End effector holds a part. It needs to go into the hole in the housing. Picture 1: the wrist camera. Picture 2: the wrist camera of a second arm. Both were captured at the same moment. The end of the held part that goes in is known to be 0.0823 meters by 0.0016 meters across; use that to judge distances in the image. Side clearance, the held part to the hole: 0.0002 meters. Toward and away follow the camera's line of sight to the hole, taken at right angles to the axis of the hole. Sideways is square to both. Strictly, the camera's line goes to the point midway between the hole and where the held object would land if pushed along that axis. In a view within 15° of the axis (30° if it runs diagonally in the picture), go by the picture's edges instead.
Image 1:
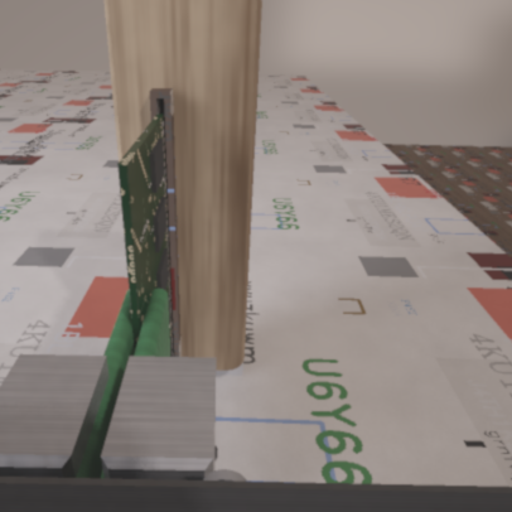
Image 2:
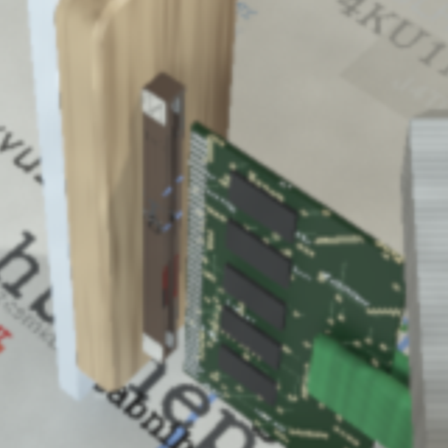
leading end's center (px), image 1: (166, 262)
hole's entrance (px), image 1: (166, 247)
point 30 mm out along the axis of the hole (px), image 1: (152, 301)
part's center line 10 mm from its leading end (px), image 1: (162, 279)
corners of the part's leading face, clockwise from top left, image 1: (157, 121), (163, 122), (173, 369), (169, 369)
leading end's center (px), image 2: (188, 258)
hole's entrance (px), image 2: (172, 239)
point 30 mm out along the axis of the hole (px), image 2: (295, 326)
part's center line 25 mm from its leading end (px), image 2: (290, 330)
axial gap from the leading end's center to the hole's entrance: 4.0 mm
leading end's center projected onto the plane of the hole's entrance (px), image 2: (173, 247)
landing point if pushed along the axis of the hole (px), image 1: (168, 256)
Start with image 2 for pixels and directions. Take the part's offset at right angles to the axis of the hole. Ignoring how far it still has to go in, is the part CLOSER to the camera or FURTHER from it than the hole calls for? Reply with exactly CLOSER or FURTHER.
FURTHER
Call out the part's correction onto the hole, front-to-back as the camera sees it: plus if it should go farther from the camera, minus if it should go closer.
-2.8 mm
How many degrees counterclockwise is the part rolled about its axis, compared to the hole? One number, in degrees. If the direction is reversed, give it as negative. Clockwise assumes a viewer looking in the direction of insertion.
0.0
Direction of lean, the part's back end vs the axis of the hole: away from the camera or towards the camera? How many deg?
towards, 0.5°
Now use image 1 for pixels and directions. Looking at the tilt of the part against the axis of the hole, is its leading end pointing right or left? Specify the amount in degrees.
right, 0.5°
